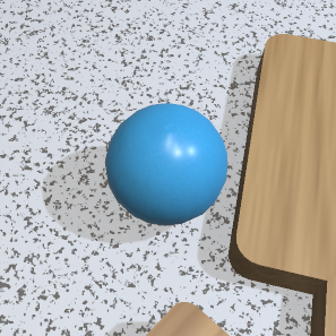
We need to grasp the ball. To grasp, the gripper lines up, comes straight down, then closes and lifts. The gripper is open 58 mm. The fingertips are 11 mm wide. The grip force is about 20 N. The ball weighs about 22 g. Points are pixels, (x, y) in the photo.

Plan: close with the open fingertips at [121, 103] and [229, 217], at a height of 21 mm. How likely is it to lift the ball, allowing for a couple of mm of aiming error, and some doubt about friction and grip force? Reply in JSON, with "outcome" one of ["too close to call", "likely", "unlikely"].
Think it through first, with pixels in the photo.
Way in: clear.
The fingers overlap it by 20 mm from their tips.
Width at the pads: 41 mm
Once gripped, the pads press on it about 10° from head-on.
Weight: about 22 g
Center of mass: [165, 164], 4 mm horizontally from the middle of where it's gripped
The pads can hold that.
Answer: {"outcome": "likely"}
